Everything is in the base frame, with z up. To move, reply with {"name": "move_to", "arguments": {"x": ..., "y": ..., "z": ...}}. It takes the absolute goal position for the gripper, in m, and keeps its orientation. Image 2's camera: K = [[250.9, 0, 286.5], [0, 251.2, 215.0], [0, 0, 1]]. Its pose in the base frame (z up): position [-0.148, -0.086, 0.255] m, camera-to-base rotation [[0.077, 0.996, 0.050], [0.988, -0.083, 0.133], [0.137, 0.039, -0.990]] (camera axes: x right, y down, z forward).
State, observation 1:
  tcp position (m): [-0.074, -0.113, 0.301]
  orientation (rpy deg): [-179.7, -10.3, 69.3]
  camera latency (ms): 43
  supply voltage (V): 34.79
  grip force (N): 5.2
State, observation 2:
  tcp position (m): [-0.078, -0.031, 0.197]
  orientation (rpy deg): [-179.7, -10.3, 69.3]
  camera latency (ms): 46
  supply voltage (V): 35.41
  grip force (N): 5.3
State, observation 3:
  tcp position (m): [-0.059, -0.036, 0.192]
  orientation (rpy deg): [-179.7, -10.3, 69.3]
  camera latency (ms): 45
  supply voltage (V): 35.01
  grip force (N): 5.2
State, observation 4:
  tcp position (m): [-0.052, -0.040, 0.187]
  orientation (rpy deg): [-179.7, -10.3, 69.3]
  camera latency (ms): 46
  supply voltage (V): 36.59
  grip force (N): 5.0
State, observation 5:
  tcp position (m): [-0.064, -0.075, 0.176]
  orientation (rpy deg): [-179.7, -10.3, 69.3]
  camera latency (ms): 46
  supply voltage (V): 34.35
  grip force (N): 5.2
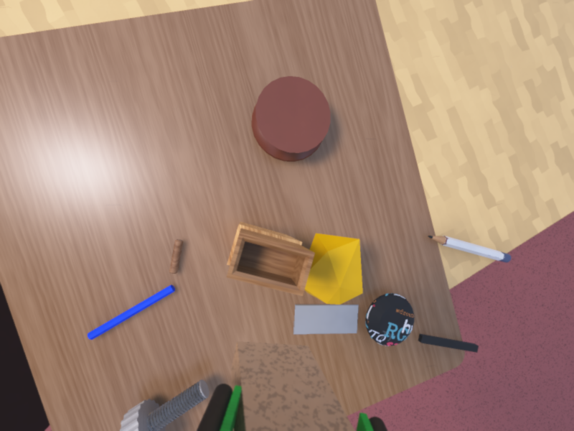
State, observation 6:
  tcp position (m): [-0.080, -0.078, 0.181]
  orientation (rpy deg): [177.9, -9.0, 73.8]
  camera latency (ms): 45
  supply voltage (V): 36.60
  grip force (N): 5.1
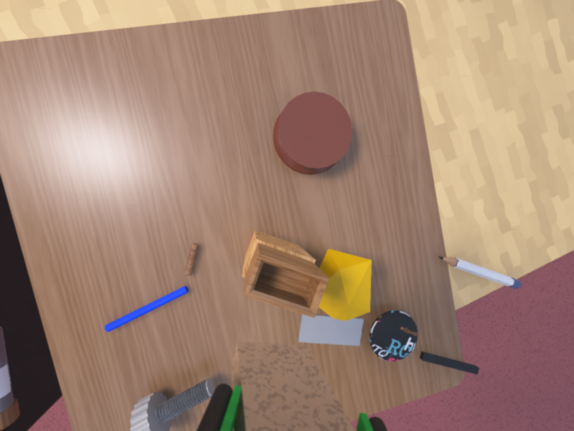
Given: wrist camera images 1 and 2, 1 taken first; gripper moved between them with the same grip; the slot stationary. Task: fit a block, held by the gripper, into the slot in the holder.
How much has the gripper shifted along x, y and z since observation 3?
[-0.021, -0.042, -0.011]

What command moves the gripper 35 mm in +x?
{"name": "move_to", "arguments": {"x": -0.045, "y": -0.078, "z": 0.181}}
